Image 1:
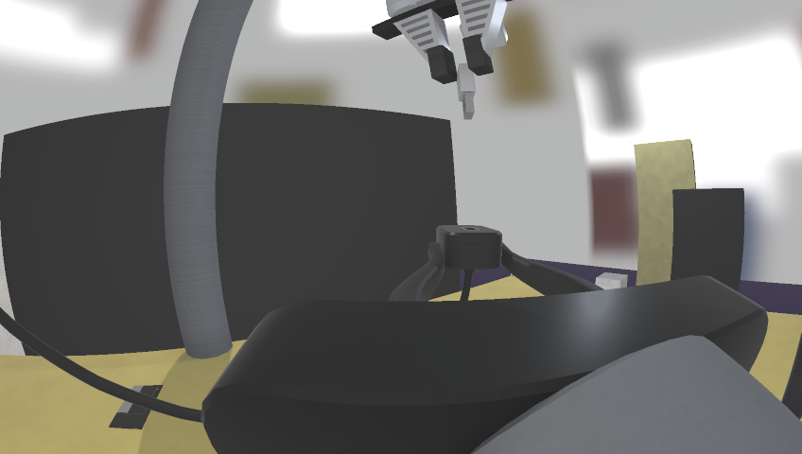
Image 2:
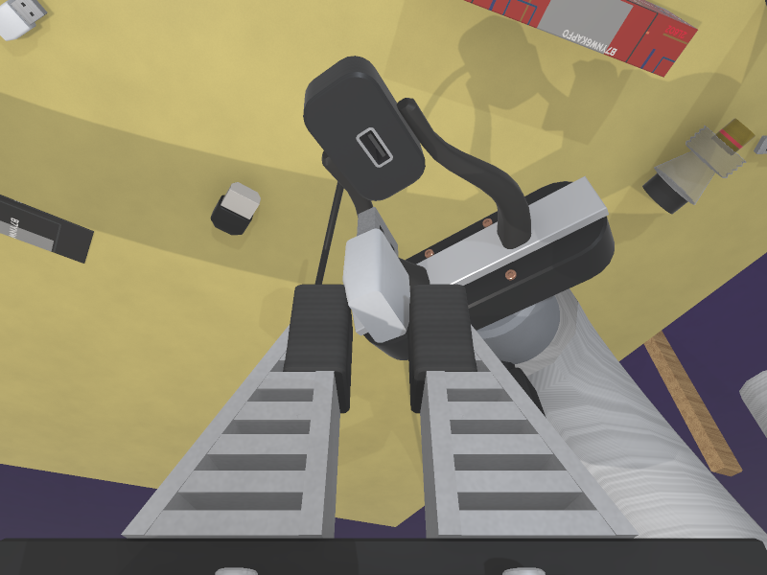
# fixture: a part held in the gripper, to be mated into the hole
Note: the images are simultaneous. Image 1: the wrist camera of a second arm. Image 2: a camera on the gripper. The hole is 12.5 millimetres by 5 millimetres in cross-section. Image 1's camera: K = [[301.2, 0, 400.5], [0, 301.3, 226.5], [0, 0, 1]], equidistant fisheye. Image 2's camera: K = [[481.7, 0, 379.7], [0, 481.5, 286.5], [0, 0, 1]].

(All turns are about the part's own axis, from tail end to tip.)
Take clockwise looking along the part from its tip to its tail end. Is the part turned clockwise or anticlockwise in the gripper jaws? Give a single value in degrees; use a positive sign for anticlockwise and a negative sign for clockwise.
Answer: -27

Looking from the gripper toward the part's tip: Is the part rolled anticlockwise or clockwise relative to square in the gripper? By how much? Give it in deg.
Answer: Anticlockwise, 27 deg

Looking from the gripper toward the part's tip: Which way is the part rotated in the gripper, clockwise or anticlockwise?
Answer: Anticlockwise
